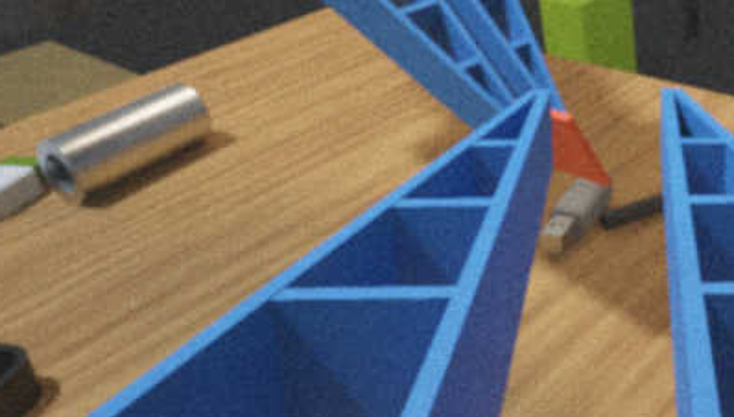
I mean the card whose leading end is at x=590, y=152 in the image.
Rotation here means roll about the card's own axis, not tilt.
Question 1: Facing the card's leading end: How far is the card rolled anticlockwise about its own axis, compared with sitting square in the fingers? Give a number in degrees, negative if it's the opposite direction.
20
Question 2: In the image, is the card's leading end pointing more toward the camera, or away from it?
toward
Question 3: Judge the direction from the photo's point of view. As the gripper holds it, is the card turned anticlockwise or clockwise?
anticlockwise
